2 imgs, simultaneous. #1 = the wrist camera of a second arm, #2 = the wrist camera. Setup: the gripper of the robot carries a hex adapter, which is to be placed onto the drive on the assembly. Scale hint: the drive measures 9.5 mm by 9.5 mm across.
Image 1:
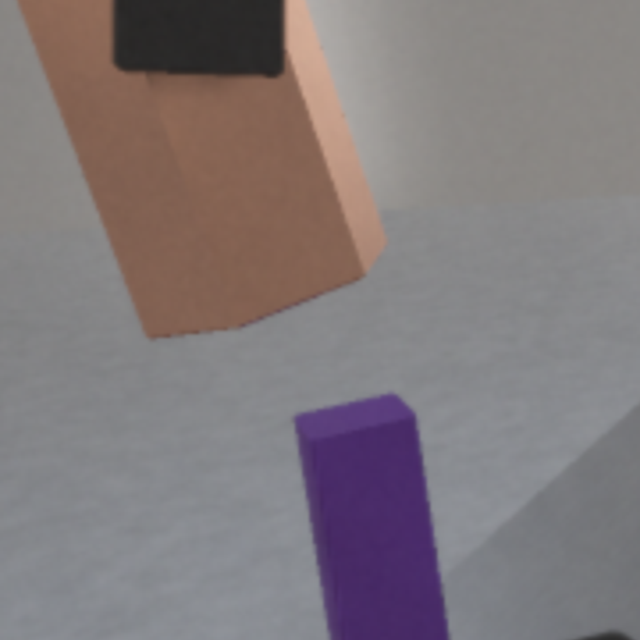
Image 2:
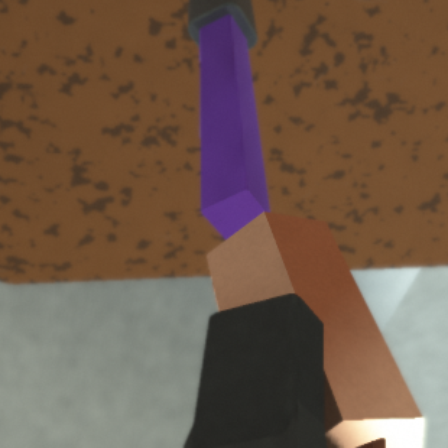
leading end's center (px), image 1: (272, 290)
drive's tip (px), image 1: (353, 415)
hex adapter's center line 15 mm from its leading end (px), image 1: (214, 129)
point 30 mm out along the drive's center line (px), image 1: (302, 85)
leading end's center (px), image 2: (270, 261)
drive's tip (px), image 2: (236, 215)
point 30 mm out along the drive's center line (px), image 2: (248, 374)
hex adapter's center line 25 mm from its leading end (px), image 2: (320, 402)
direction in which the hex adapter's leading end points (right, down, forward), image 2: [-0.32, -0.50, 0.80]
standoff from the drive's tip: 12.5 mm
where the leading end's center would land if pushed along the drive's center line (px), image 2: (263, 205)
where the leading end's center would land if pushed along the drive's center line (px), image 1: (294, 427)

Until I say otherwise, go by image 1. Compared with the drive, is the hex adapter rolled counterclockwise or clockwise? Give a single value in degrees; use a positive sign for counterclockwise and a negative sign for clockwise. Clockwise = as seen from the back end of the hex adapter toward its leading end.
-23

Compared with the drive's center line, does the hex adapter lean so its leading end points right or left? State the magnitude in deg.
right, 10°

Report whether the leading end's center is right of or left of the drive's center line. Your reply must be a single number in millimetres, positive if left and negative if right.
5.2

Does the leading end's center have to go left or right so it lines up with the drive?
right

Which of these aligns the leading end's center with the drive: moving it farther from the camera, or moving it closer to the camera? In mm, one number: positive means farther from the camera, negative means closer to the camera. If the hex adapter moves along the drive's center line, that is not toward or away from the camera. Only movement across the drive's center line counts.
0.4

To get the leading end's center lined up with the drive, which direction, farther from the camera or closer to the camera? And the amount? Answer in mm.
farther, 0.4 mm

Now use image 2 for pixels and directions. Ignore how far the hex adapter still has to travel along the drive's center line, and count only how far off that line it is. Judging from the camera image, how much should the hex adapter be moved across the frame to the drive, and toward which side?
4.9 mm toward the left

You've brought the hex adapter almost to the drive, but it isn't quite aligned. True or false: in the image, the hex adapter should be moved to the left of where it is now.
True
